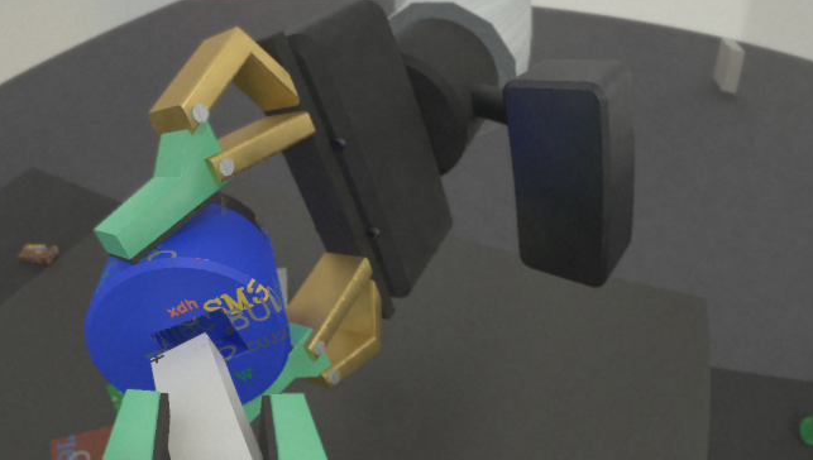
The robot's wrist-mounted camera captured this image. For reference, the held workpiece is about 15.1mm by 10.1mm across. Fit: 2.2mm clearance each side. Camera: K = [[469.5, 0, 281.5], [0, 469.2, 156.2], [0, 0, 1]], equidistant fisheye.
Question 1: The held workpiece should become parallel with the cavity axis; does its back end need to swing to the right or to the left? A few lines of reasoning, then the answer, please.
Tip at (187, 357)
30 mm back along its center line: (215, 452)
If it were straight, that would be at (181, 454)
The difference has a component of 34.6 px to the right
At about 5.14 px/mm, that's 34.6 / 5.14 = 6.7 mm
Its back end leans asin(6.7 / 30) = 13° that way, so its tip points to the left
Answer: Left

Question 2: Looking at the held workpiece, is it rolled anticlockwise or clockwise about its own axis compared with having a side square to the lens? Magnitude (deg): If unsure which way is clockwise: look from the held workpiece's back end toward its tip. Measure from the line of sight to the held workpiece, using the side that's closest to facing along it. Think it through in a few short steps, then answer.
Across its tip, its midline runs from (162, 369) to (211, 345)
Square to the camera, that would run from (159, 363) to (214, 350)
So it's rolled about 17° anticlockwise
Answer: 17° anticlockwise

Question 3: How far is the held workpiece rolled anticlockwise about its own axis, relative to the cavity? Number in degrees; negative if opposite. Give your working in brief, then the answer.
Across its tip, its midline runs from (162, 369) to (211, 345)
Matched to the cavity, that would run from (163, 369) to (211, 344)
So it's rolled about 1° clockwise
Answer: -1

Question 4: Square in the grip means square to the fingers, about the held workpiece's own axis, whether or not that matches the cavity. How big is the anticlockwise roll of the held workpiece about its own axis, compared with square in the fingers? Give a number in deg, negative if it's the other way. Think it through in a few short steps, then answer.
Across its tip, its midline runs from (162, 369) to (211, 345)
Square in the fingers, that would run from (159, 360) to (214, 354)
So it's rolled about 27° anticlockwise
Answer: 27

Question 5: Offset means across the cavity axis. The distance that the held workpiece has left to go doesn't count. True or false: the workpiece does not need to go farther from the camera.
True

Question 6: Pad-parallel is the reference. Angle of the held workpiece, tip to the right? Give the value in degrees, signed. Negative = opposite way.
-13

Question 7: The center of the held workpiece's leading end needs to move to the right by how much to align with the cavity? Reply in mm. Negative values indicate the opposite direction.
2.9

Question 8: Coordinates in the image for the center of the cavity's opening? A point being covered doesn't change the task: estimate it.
(199, 344)

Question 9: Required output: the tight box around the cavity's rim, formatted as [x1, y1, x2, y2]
[150, 309, 248, 375]

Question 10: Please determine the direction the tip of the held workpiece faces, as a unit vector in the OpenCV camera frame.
[-0.34, -0.30, 0.89]

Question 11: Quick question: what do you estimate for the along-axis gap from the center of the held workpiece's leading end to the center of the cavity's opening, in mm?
2.0

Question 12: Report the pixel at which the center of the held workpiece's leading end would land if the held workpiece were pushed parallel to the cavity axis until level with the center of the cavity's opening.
(187, 352)
